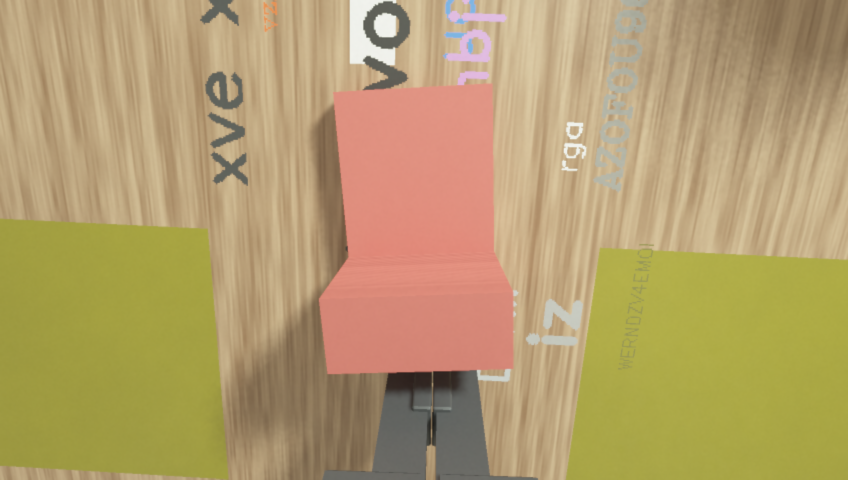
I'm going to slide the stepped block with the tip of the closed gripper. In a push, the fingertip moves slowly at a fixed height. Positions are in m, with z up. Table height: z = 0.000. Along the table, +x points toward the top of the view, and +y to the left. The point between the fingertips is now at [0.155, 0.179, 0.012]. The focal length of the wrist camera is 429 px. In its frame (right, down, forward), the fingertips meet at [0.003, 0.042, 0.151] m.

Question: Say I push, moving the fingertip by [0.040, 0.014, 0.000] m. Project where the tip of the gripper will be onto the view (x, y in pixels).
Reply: [390, 249]

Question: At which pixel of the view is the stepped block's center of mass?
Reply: [419, 255]

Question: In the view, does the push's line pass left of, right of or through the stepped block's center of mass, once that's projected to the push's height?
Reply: Left of it

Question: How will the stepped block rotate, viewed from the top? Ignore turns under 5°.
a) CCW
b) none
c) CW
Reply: c
